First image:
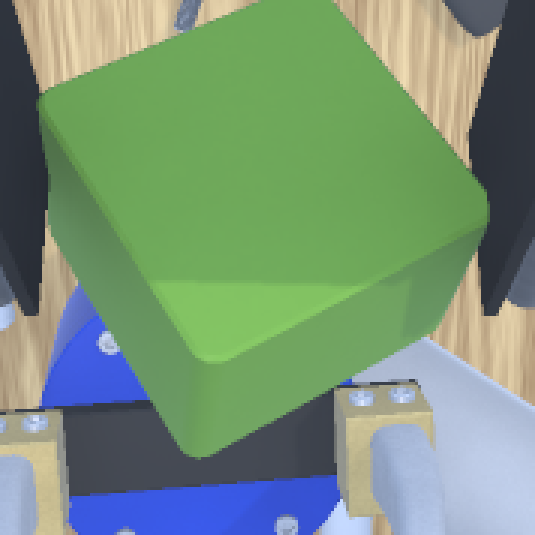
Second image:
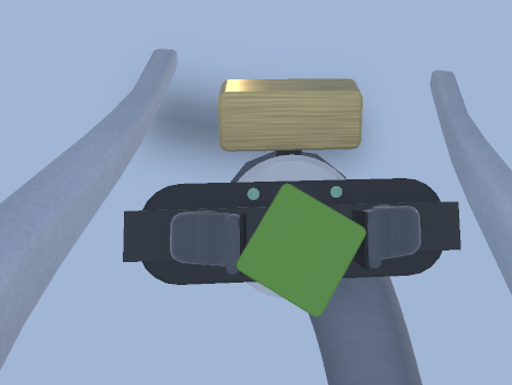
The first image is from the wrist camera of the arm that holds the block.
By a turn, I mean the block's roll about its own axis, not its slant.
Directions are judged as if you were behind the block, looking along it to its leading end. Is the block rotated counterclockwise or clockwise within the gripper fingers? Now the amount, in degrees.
Counterclockwise, 32°

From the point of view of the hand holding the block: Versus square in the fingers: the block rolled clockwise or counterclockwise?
Counterclockwise

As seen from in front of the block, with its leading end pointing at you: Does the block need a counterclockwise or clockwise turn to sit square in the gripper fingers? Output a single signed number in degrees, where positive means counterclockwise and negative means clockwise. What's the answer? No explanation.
32
